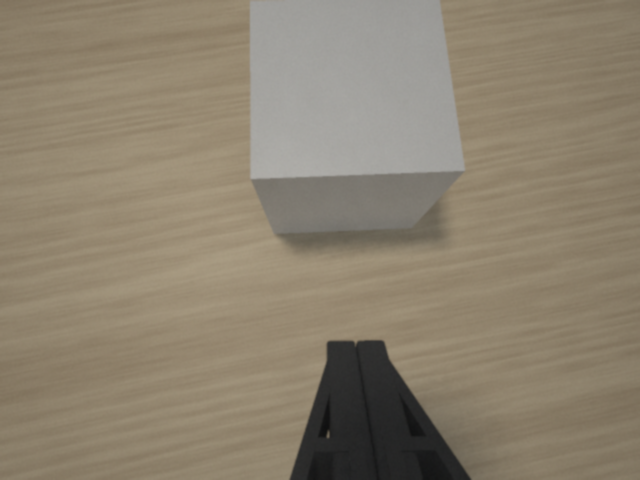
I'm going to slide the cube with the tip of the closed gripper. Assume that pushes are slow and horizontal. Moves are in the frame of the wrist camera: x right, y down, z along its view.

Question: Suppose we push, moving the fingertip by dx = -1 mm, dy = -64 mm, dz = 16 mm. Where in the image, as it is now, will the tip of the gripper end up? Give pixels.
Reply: (346, 119)

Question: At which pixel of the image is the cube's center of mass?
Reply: (343, 133)

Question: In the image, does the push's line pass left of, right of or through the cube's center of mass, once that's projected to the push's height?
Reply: Through it

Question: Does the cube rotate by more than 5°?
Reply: No

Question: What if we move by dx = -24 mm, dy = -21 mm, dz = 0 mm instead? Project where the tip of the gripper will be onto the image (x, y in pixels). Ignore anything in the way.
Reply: (258, 273)

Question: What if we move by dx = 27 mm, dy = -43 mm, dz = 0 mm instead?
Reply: (461, 185)

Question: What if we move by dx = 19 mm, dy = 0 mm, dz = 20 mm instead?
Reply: (411, 335)

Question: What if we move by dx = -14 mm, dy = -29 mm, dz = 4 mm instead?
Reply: (298, 239)
